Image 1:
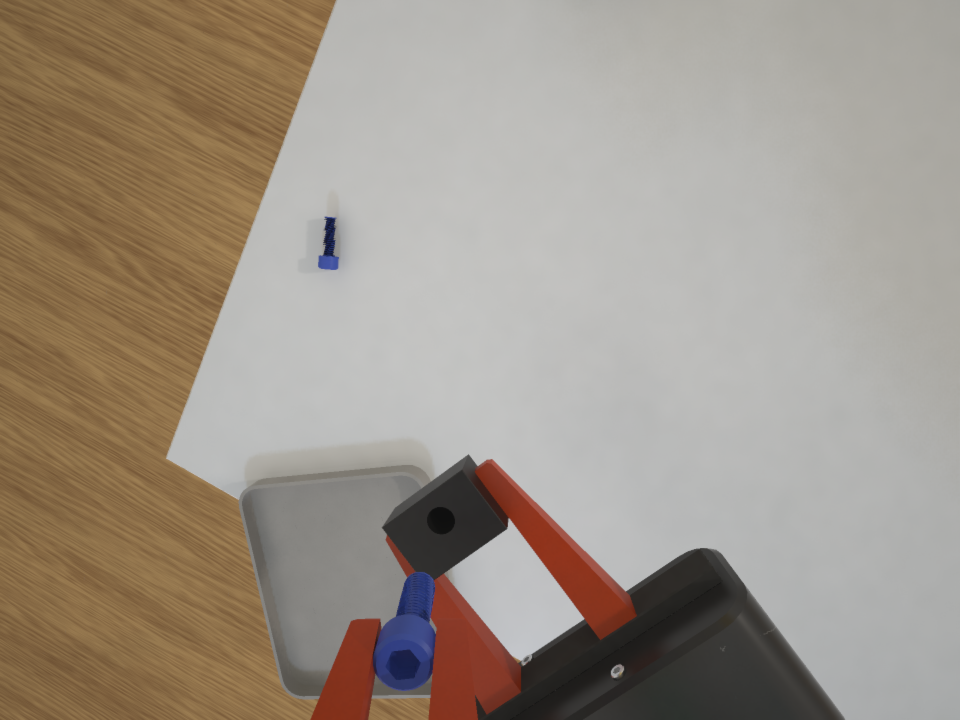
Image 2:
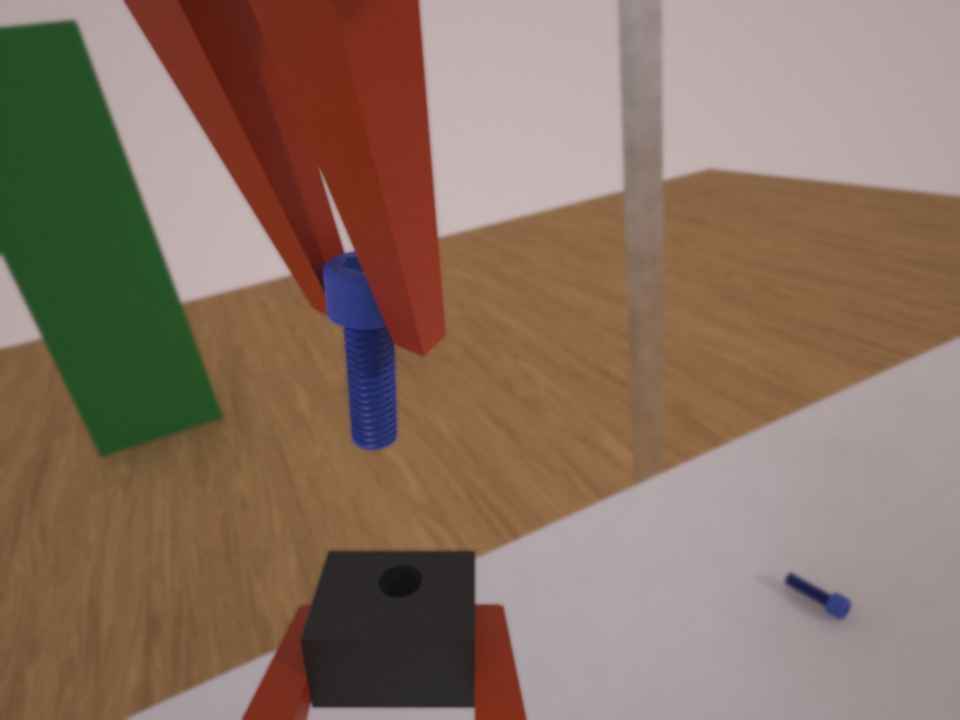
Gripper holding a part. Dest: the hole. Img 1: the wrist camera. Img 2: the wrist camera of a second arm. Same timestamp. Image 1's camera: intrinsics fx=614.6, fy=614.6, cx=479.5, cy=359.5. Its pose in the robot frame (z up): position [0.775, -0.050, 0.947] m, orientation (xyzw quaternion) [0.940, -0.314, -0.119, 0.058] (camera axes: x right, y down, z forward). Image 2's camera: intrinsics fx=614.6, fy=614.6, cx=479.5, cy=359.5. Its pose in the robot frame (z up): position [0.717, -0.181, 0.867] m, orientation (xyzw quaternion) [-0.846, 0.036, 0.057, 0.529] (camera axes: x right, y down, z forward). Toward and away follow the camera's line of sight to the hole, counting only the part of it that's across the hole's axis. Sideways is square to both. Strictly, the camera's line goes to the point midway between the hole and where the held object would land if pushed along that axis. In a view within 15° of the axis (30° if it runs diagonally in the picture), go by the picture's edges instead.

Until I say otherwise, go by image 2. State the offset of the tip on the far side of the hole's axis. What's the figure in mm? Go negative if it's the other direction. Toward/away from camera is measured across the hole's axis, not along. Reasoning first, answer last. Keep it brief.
Image 2: tip at [374, 437], hole at [400, 580]
Image 1: tip at [419, 585], hole at [440, 520]
Let g be the gap along the axis, d the offset away from image 2's camera, and s the offset to the right in image 2
s ≈ -2.6 mm
In image 2 it looks 23.9 mm out along the axis: 0.71 g + 0.7 d + 0.01 s = 23.9
In image 1 it looks 1.5 mm across the axis (right is positive): -0.94 d + 0.34 s = 1.5
Solving: g = 36.2 mm, d = -2.5 mm
=> -2.5

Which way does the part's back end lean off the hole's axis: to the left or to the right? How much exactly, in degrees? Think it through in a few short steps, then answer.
Tip at [374, 437]
20 mm back along its center line: [369, 334]
If it were straight, that would be at [365, 330]
The difference has a component of 3.7 px to the right
At about 6.42 px/mm, that's 3.7 / 6.42 = 0.6 mm
Its back end leans asin(0.6 / 20) = 2° that way, so its tip points to the left
=> Right, 2 degrees

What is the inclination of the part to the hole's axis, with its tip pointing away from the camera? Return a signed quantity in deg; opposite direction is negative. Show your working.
If it were straight, the part would be seen about 58° from end-on
It's seen about 53° from end-on
Its back end leans 58 - 53 = 5° nearer to the camera, so its tip points further from the camera
=> 5
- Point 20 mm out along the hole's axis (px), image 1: [430, 546]
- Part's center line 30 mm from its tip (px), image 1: [404, 658]
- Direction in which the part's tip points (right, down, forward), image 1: [0.01, -0.13, 0.99]
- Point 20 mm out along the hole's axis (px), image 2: [394, 501]
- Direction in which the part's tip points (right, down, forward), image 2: [-0.04, 0.87, 0.49]
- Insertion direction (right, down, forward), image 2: [0.00, 0.90, 0.43]
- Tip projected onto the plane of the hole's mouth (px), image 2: [388, 592]
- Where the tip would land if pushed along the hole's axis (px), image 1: [441, 532]
